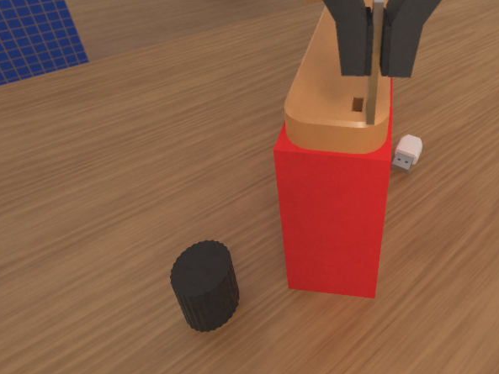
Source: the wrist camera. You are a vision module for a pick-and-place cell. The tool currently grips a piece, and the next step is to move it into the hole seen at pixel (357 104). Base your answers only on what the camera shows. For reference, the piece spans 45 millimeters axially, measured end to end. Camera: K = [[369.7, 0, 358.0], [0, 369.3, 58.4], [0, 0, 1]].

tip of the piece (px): (369, 117)
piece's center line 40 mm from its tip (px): (377, 14)
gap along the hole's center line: 0 mm
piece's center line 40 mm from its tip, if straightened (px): (377, 14)
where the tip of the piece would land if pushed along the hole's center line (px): (369, 118)
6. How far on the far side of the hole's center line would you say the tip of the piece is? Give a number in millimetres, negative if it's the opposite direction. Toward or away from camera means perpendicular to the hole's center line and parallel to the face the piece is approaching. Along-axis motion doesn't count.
-8
